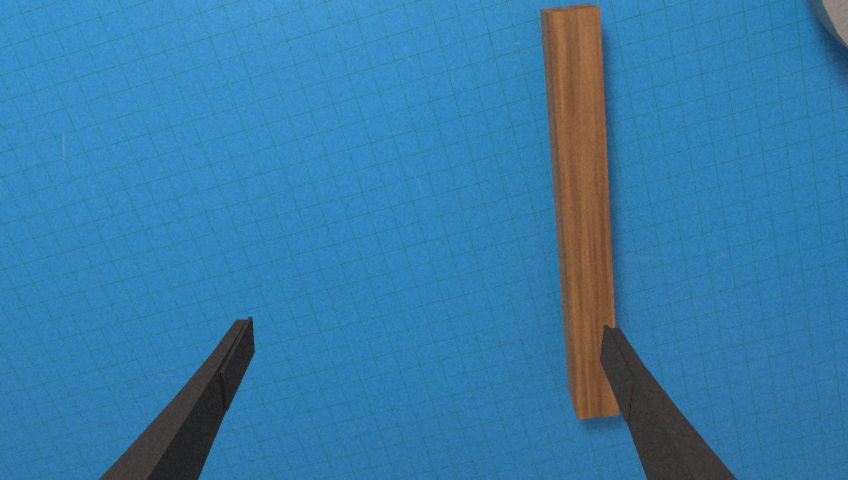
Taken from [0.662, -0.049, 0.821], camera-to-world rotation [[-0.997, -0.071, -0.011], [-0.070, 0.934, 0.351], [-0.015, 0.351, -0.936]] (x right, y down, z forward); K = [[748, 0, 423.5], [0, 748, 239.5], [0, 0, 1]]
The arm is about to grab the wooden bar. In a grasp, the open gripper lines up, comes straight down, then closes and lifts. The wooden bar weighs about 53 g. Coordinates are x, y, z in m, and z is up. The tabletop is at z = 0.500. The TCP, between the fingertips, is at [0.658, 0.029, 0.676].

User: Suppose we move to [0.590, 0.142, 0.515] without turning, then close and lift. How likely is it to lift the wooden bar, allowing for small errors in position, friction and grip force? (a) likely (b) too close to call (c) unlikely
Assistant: a

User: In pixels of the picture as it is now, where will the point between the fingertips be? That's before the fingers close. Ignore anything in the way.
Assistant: [557, 400]

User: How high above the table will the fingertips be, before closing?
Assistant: 0.015 m

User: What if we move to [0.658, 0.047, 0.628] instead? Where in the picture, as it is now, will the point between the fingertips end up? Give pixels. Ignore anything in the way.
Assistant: [424, 316]

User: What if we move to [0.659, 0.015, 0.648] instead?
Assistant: [429, 234]

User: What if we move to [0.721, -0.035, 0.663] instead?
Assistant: [143, 8]

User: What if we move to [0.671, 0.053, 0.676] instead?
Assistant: [363, 429]
